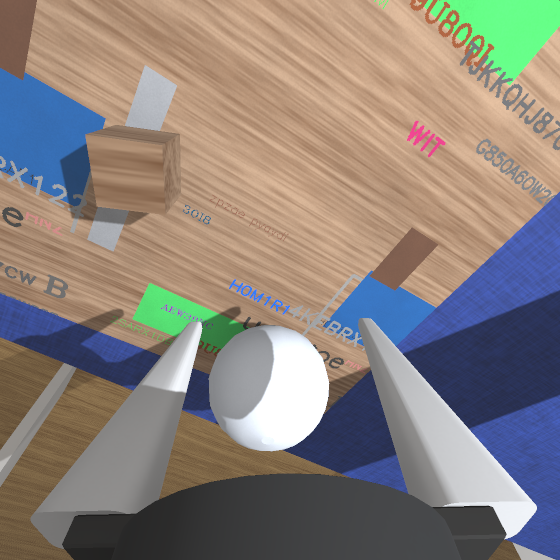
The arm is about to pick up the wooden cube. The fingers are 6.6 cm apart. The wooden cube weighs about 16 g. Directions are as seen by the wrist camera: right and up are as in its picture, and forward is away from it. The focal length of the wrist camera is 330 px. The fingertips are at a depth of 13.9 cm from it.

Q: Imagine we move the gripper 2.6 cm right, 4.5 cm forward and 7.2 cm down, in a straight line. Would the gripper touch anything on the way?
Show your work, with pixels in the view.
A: Path of the gripper's tip: [280, 324] to [326, 441]
Height above the table: 6.4 cm to 6.4 cm
After 5.2 cm, a finger hits the ball at [243, 404].
Answer: Yes.

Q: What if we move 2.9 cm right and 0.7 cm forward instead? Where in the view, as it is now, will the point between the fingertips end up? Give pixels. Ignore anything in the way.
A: [344, 322]

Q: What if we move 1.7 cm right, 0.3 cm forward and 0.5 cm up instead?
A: [318, 312]

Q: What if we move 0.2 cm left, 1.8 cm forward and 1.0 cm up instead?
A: [275, 299]

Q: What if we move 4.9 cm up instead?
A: [280, 207]
